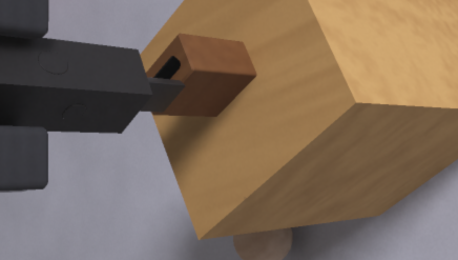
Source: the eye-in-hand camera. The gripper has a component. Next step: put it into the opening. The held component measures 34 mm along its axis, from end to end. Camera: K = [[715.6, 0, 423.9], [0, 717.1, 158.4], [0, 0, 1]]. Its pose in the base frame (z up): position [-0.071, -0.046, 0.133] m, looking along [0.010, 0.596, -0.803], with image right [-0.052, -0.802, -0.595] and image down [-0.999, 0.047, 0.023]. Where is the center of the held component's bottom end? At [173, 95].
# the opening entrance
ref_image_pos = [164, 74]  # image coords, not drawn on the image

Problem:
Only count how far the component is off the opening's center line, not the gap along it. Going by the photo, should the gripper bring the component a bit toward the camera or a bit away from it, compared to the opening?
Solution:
A bit away from the camera, 3.6 mm.
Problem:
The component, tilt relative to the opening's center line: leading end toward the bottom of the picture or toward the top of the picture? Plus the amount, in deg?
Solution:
Down, 1 degree
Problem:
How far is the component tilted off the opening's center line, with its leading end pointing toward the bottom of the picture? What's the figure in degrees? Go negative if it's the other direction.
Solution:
1
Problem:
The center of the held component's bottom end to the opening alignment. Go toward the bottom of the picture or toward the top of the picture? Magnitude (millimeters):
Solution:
Up, 3.9 mm
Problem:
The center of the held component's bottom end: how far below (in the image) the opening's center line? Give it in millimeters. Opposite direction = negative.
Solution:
3.9
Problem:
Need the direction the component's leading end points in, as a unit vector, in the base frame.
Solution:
[-0.02, -0.05, -1.00]
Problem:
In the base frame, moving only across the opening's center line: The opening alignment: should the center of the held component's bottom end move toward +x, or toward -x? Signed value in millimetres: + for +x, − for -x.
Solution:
4.4
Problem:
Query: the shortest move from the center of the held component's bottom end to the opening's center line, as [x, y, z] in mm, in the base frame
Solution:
[4.4, 3.0, 0.0]
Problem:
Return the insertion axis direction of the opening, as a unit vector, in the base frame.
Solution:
[0.00, 0.00, -1.00]
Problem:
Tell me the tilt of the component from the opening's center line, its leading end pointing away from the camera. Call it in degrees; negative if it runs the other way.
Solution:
-3
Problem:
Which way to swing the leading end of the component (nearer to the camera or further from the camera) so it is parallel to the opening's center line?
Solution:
Further
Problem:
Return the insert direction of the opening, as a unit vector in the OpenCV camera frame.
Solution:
[0.60, -0.02, 0.80]
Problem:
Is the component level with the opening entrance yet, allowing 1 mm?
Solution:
Yes
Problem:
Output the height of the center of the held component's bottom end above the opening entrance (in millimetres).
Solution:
0.3 mm
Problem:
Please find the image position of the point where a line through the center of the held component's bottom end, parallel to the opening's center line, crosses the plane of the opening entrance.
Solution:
[174, 95]
